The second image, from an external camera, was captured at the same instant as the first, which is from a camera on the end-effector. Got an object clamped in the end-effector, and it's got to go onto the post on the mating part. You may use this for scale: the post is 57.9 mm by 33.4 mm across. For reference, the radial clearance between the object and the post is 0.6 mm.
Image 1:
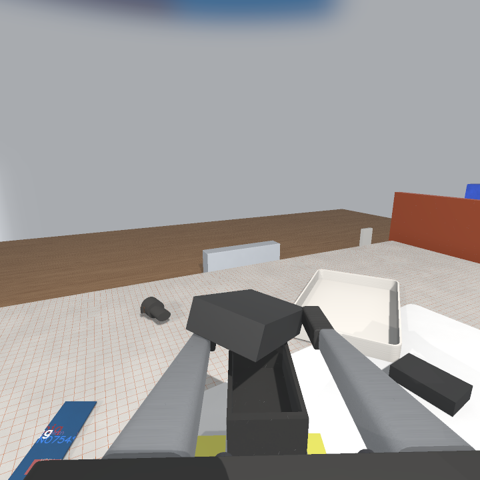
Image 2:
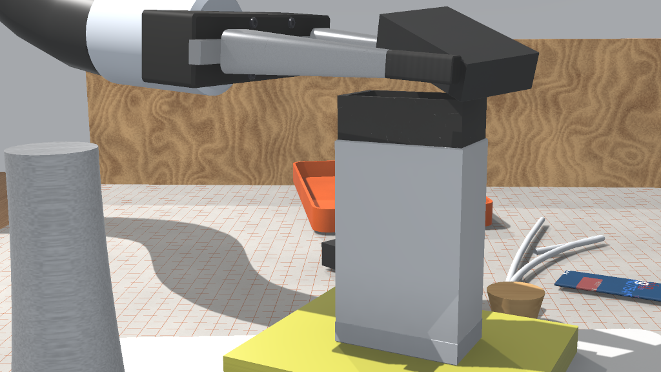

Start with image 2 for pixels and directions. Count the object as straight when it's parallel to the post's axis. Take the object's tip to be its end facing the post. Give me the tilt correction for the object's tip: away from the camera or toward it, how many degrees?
Toward the camera, 18°

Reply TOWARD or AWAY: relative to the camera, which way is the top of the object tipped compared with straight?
TOWARD

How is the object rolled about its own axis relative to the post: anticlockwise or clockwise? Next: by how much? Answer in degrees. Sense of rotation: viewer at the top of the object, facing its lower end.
clockwise, 31 degrees

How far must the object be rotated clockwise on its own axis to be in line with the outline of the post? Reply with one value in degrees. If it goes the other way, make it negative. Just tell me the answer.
-31

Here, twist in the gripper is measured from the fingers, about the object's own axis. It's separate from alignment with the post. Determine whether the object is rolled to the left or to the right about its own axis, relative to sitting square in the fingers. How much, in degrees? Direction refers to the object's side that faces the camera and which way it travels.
left, 30 degrees

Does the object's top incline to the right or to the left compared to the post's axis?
right

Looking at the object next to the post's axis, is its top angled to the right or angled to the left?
right

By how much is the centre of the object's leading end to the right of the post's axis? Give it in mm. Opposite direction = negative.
16.5

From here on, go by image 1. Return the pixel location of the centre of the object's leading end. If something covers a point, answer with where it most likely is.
(249, 332)

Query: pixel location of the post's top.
(261, 370)

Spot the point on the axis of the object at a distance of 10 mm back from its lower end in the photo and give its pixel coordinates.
(253, 314)

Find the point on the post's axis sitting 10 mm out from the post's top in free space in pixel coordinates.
(262, 352)

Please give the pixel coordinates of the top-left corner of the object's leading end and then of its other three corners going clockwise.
(185, 329), (245, 312), (299, 334), (255, 362)

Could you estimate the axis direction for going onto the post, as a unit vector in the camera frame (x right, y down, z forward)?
[0.00, 0.97, 0.26]

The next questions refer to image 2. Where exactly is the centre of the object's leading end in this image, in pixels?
(450, 68)

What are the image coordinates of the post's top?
(412, 94)

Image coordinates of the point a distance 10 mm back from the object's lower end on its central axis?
(454, 46)

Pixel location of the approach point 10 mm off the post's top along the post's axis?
(412, 72)

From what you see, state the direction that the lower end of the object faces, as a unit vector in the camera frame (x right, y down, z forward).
[-0.07, 0.86, 0.50]

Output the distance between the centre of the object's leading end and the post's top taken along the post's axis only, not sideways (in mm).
11.8 mm

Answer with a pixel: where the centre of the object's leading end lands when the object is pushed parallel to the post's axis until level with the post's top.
(449, 95)

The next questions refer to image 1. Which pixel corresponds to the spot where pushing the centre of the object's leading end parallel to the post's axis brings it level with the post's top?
(249, 351)

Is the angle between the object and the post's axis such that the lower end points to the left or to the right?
left
